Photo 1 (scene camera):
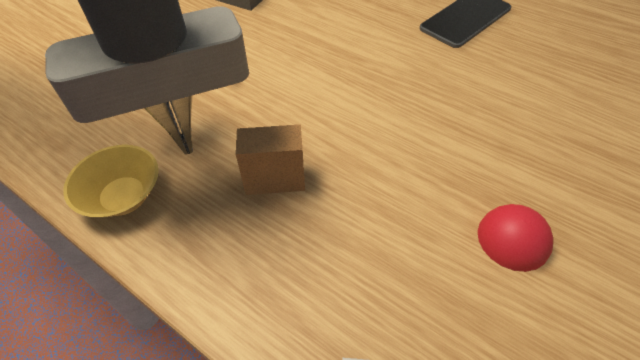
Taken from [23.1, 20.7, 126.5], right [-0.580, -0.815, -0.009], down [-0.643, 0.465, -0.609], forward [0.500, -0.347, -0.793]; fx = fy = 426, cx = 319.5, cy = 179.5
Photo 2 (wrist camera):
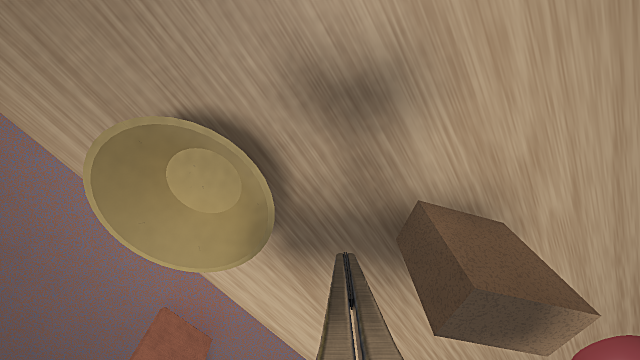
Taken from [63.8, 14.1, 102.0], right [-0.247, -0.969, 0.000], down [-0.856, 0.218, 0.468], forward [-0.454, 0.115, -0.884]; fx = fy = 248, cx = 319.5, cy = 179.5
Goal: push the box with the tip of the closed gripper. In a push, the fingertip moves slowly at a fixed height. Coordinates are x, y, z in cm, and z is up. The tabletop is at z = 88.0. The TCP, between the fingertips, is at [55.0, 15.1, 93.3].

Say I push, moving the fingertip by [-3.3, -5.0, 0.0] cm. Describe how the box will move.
It slides along with almost no turn.

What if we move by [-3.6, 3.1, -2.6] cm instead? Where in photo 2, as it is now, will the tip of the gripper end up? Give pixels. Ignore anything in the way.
[305, 276]

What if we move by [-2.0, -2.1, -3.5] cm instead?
[378, 233]
